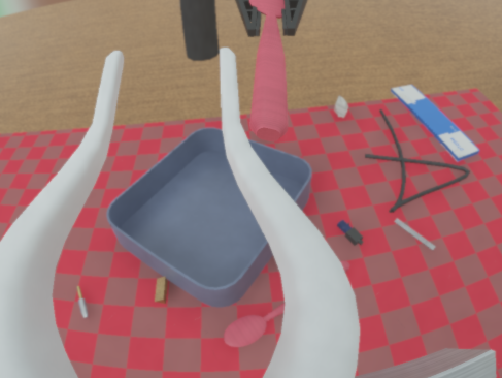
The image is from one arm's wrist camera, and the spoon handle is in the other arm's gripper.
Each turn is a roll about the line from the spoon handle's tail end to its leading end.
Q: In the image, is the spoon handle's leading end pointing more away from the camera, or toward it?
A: Toward
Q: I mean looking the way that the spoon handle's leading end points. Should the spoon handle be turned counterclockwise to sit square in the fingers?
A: No
